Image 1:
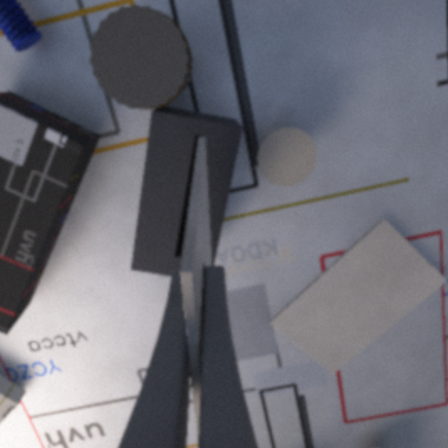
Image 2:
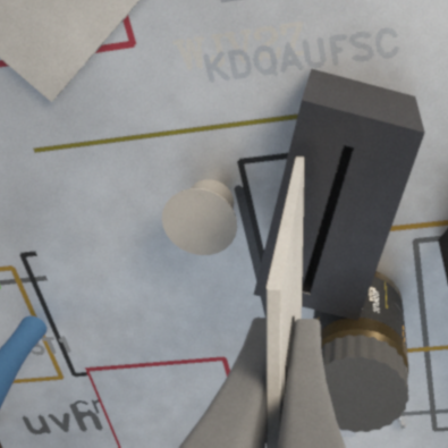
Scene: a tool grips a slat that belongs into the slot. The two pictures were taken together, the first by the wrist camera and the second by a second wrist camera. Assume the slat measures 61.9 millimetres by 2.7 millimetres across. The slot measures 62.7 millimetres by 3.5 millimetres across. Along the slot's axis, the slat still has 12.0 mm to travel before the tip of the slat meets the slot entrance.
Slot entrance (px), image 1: (187, 199)
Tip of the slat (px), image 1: (205, 202)
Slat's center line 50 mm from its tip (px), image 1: (201, 264)
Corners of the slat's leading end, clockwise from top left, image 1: (198, 136), (205, 136), (211, 258), (206, 258)
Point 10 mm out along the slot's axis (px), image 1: (187, 205)
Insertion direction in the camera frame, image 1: [-0.01, -0.34, 0.94]
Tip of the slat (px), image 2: (298, 244)
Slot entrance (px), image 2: (325, 224)
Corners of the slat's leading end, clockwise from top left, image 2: (296, 156), (304, 157), (301, 324), (293, 324)
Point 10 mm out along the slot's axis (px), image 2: (324, 238)
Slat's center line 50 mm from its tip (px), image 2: (289, 315)
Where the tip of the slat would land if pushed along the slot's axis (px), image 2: (301, 226)
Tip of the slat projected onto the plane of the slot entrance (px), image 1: (205, 195)

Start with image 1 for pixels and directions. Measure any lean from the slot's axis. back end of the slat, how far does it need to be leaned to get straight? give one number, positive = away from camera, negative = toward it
-10°

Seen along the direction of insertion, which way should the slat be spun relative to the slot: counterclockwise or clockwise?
It should be spun clockwise.

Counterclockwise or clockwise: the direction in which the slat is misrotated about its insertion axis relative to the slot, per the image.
counterclockwise

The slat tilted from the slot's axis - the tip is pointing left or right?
Right

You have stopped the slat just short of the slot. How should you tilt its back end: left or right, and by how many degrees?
Right, 2°

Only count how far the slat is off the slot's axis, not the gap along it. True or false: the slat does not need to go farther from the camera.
False

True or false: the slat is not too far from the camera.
True

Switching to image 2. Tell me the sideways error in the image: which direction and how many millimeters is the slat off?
Left, 8.4 mm

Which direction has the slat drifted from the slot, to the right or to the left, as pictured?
It has drifted to the left.
